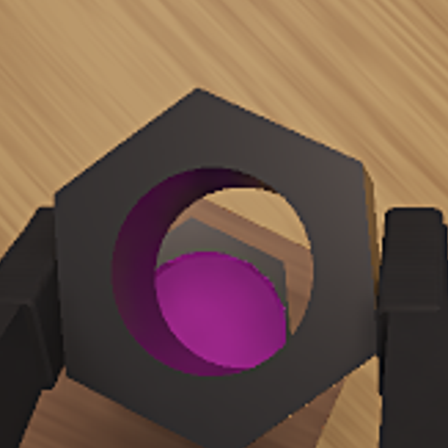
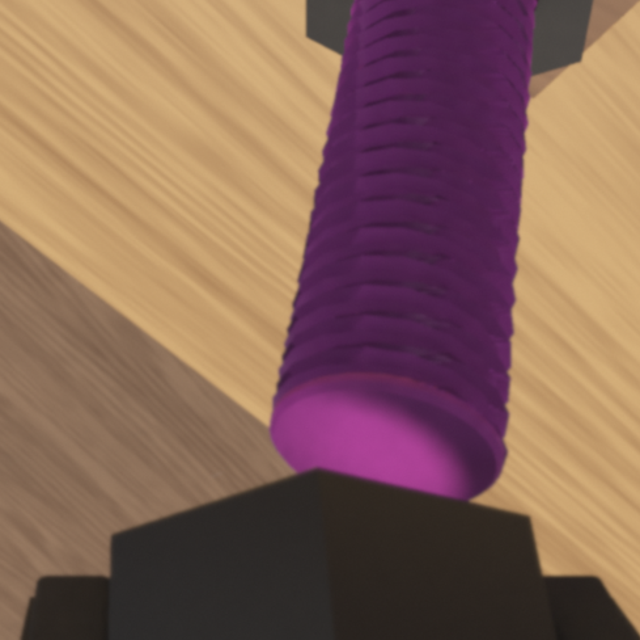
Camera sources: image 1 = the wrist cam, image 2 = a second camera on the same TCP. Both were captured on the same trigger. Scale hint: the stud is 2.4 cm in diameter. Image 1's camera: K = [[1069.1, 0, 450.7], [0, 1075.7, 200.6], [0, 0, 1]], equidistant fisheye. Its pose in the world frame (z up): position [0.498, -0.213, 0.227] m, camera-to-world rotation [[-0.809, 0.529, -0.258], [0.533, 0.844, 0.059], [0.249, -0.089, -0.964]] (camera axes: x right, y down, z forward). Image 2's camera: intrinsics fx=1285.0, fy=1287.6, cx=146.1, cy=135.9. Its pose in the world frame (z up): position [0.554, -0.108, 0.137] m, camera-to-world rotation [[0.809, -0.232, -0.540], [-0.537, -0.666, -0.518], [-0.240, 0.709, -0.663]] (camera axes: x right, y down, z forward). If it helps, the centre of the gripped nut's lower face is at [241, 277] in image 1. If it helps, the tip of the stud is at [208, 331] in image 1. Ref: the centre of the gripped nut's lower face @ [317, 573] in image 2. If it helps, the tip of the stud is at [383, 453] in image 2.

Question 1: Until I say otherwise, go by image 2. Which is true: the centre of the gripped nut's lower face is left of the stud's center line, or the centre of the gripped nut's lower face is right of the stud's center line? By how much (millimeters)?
Left, 4.5 mm

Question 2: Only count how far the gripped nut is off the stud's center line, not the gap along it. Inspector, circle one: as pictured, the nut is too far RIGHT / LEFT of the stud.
Left

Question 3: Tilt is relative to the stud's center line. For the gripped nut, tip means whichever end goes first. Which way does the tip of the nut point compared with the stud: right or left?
Left

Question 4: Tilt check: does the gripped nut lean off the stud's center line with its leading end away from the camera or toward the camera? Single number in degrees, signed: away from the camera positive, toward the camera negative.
-1

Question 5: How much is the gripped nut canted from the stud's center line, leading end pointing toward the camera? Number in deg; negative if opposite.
1

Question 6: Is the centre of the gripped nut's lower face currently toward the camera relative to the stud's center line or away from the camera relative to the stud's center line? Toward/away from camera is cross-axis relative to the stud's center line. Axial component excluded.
Away

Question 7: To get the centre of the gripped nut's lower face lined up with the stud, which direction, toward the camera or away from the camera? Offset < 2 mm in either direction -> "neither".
Toward

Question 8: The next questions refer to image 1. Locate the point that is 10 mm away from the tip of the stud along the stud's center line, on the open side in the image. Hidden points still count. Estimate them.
[210, 333]

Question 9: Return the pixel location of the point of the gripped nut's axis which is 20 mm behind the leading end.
[210, 271]

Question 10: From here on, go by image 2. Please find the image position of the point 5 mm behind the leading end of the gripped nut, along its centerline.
[322, 624]

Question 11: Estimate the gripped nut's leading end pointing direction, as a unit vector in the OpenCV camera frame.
[0.00, -0.74, 0.67]

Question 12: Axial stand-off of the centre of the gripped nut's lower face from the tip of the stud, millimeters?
10.1 mm

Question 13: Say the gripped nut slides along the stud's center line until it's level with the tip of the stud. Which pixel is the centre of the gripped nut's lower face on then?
[332, 482]

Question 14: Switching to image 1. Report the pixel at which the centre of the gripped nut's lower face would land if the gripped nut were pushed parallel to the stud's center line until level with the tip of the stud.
[237, 278]

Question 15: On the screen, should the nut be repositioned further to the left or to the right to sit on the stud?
It should be repositioned further to the left.

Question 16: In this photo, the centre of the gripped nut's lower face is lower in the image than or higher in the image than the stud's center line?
Higher
